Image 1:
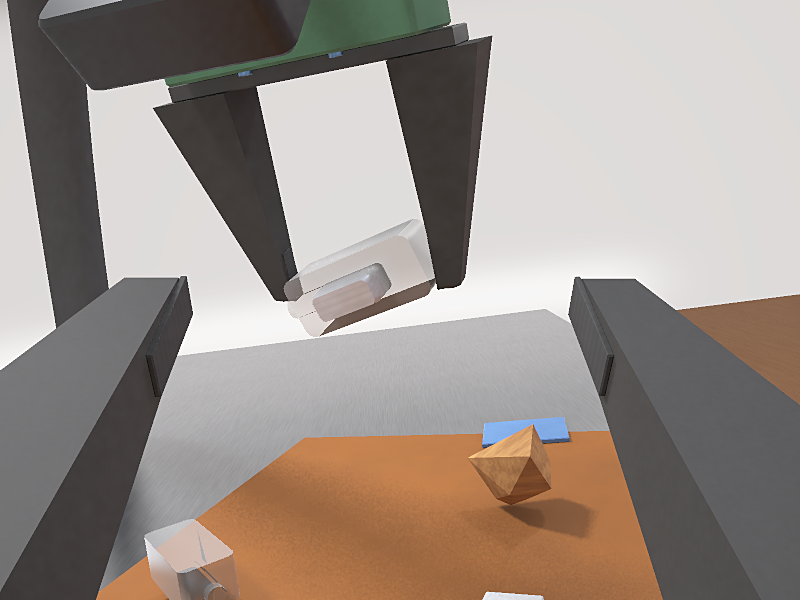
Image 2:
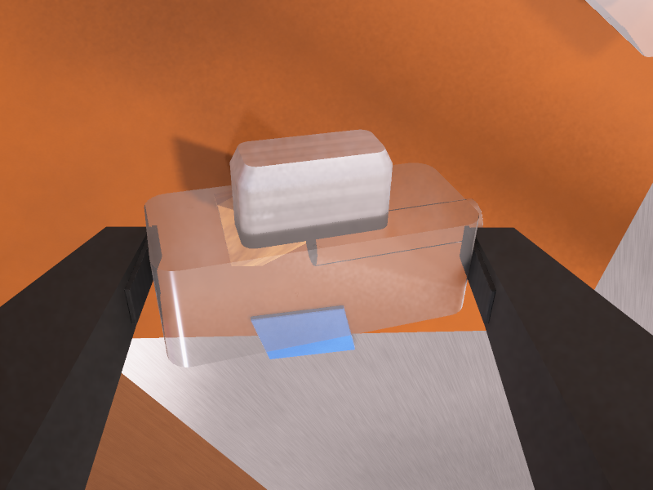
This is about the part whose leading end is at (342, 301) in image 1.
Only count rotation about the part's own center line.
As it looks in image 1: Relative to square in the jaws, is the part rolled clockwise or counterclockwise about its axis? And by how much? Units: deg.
16° counterclockwise

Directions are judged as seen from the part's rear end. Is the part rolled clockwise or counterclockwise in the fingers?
Clockwise

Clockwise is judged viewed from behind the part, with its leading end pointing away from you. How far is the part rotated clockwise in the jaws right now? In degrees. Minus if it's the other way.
16

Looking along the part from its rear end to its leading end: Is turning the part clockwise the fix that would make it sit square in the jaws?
No
